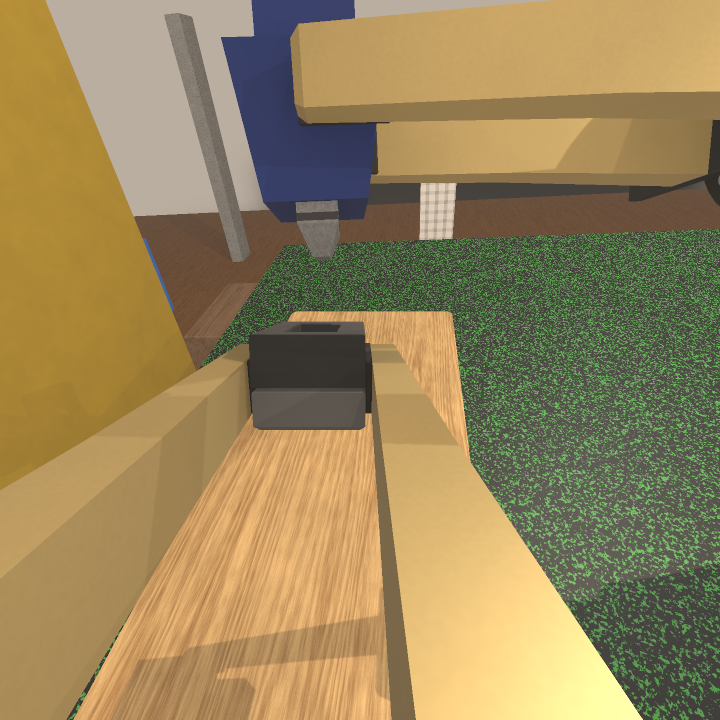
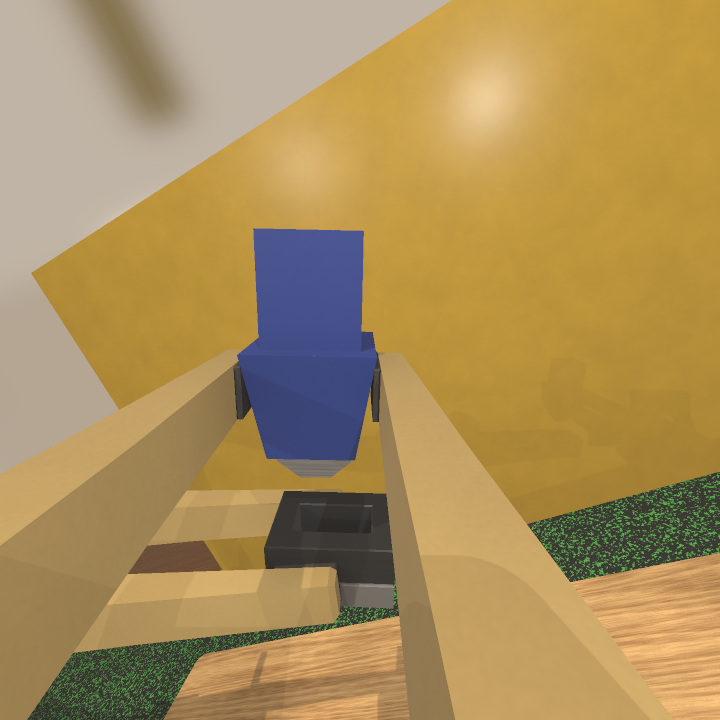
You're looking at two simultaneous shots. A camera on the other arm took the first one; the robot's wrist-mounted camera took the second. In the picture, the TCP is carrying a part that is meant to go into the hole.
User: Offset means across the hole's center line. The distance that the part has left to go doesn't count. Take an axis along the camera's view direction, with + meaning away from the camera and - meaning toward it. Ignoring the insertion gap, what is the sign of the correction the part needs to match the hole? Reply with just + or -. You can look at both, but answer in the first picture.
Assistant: +
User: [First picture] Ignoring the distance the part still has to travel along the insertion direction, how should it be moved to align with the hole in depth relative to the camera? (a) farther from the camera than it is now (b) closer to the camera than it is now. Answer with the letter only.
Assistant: a
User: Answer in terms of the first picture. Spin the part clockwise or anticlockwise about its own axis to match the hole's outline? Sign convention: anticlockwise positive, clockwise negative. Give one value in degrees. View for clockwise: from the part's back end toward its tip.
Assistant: -2
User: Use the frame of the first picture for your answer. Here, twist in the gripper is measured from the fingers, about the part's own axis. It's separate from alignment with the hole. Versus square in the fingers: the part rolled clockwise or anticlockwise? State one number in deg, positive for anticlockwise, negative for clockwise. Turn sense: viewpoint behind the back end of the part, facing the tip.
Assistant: 0
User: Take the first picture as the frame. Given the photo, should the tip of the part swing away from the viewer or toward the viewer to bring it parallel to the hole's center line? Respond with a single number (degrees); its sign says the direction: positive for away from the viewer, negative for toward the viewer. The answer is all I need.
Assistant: 1
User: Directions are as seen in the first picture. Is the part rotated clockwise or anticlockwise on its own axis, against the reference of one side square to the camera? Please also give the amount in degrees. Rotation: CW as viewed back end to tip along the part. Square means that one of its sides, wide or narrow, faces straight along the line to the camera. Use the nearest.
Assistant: 3° clockwise
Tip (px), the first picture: (322, 258)
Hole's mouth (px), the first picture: (316, 327)
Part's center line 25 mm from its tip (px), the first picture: (316, 157)
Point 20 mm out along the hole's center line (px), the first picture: (315, 254)
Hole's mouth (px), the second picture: (333, 517)
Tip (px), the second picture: (316, 473)
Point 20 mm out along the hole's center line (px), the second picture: (333, 465)
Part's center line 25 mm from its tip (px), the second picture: (315, 399)
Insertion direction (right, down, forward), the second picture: [-0.01, 0.95, 0.31]
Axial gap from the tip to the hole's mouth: 19 mm
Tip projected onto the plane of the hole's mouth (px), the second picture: (317, 522)
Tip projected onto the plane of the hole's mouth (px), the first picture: (323, 328)
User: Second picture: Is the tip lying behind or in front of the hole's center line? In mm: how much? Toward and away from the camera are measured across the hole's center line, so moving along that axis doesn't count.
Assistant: 2 mm in front
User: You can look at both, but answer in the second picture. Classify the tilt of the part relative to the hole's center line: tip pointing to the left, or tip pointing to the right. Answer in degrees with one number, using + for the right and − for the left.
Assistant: -1
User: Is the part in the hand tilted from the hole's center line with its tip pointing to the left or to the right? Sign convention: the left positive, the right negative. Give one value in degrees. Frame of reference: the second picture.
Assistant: 1
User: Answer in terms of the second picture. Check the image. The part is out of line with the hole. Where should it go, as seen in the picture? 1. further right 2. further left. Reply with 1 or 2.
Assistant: 1
